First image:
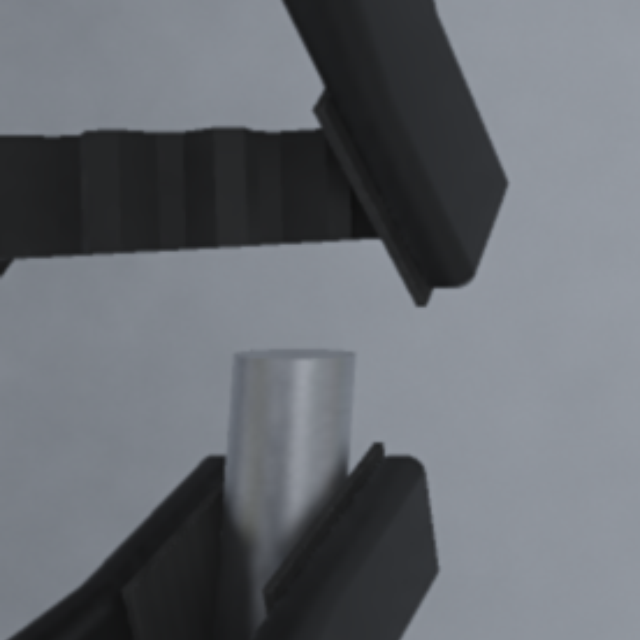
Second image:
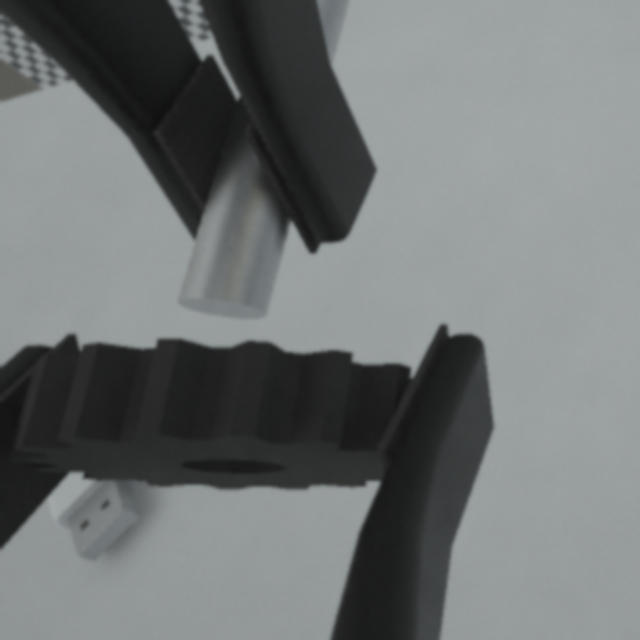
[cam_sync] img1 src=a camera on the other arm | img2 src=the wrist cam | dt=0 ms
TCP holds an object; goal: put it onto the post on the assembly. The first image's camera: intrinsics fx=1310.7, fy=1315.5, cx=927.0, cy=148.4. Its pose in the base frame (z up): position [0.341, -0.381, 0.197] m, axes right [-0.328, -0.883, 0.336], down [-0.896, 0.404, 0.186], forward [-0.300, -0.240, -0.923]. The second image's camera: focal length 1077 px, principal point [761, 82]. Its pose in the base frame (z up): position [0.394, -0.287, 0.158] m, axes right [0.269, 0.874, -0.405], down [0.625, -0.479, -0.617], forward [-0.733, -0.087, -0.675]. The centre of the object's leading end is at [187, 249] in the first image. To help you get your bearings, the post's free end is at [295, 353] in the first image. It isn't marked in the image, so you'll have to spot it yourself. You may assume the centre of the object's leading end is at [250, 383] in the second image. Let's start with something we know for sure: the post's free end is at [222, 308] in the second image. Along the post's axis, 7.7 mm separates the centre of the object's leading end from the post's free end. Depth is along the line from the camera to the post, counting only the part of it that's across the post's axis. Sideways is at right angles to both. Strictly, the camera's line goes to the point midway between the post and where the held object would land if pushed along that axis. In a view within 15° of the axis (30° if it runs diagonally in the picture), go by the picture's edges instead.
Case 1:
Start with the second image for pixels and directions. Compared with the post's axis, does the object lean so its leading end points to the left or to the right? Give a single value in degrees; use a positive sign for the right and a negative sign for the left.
-4
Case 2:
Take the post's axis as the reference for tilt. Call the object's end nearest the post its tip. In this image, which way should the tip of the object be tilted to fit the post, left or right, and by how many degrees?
Right, 4 degrees
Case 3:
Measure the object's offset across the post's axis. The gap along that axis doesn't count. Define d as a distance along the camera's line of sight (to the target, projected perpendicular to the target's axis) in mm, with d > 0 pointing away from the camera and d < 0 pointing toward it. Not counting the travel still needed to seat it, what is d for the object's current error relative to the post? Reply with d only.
-6.5
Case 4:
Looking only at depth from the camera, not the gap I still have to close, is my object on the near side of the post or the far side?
It's on the near side.
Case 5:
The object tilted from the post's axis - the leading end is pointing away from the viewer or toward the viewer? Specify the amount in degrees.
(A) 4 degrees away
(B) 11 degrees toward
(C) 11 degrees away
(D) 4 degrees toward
A
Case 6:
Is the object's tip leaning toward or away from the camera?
It's leaning away from the camera.
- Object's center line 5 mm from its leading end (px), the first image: [185, 181]
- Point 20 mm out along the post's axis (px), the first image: [313, 92]
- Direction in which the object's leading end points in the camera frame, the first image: [0.06, 1.00, -0.05]
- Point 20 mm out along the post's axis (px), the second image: [163, 519]
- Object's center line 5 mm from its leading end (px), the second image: [240, 438]
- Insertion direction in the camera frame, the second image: [0.06, -0.90, 0.43]
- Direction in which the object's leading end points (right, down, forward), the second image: [-0.03, -0.89, 0.46]
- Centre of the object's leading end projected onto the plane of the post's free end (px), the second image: [271, 303]
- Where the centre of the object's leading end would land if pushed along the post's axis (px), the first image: [180, 354]
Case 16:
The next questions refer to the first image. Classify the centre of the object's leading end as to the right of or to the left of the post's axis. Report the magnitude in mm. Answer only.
Left, 7.7 mm
